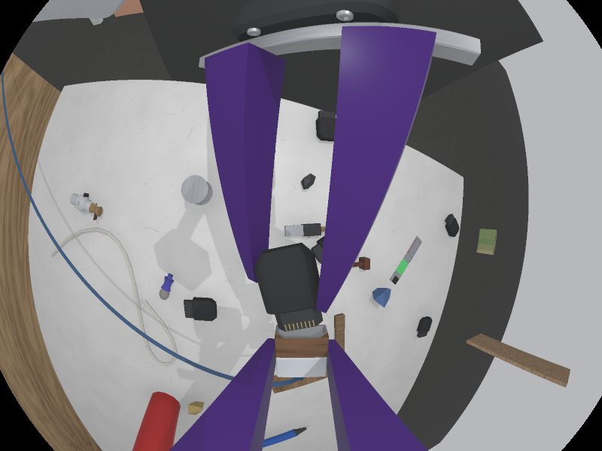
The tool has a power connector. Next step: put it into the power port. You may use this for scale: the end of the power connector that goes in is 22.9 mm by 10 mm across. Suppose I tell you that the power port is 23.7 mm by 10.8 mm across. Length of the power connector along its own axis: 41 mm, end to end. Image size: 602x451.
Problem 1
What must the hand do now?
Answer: Swing the power connector's back end 13 degrees to the right, pivoting on its leading end. Twist it 3 degrees anticlockwise, as seen from its back end. Move the power connector 2 mm nearer to the camera. Then guide it straight in.
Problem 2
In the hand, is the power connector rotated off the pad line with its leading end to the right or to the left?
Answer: right
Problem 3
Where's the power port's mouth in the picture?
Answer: [301, 331]
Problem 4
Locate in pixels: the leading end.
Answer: [300, 324]
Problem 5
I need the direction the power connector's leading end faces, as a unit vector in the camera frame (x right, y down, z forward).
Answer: [0.21, 0.98, 0.04]
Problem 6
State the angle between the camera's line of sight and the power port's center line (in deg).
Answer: 58 degrees
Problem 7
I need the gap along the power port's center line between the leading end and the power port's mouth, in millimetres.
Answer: 3 mm
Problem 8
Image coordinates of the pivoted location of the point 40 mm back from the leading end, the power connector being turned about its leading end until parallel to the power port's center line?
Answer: [302, 248]
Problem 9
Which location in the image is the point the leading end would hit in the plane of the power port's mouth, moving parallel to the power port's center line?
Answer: [300, 328]
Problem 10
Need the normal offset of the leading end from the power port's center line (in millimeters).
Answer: 2 mm
